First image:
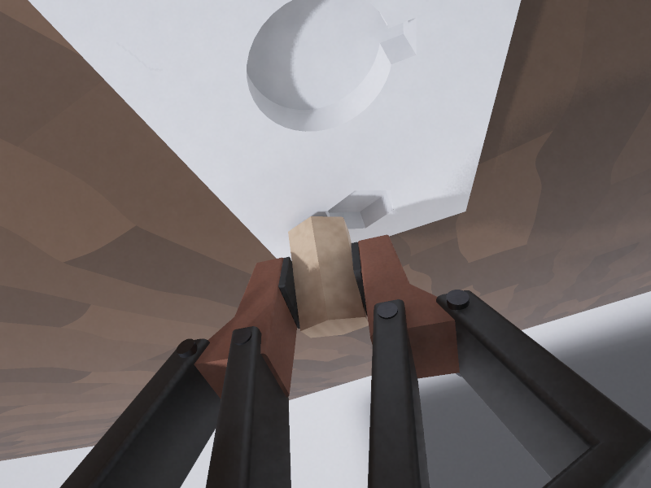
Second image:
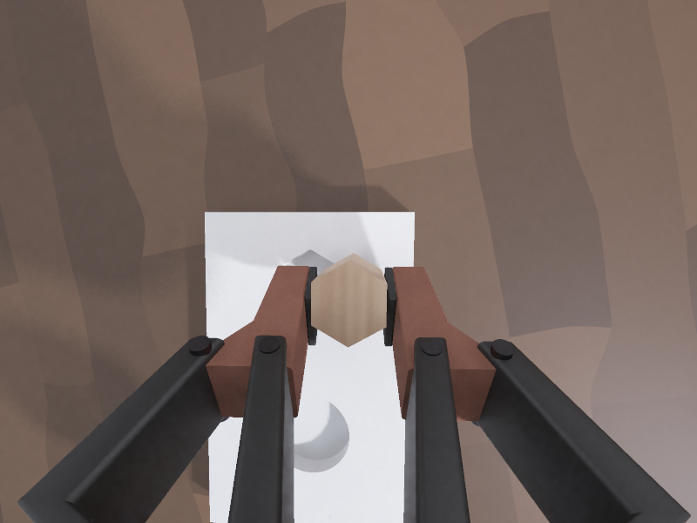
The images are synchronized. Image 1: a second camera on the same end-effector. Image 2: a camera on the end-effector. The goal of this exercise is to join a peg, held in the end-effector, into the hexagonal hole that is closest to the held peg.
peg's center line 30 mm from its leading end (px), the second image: (349, 301)
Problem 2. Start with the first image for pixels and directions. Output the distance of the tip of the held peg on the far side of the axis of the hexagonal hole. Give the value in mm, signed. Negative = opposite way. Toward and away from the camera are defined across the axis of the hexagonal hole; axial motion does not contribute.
+1.6
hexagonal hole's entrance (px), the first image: (360, 211)
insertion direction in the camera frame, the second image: [0.13, -0.07, 0.99]
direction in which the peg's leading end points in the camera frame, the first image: [-0.15, -0.87, 0.47]
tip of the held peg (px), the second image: (353, 284)
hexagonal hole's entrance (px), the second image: (310, 285)
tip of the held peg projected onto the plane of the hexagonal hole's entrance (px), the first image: (318, 226)
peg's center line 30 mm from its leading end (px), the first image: (334, 315)
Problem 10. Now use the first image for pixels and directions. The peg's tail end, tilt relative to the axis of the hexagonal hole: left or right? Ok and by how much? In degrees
left, 4 deg
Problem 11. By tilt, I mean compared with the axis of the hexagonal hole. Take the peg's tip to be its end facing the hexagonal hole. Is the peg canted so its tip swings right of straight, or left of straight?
Right
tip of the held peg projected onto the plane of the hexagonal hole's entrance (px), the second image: (353, 283)
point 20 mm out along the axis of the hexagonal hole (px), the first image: (378, 262)
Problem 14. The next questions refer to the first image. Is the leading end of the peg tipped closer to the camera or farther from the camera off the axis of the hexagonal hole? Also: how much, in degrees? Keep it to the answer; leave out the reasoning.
0 deg
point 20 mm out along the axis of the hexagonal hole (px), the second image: (295, 294)
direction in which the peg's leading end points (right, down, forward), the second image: [0.06, -0.07, 1.00]
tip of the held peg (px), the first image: (319, 231)
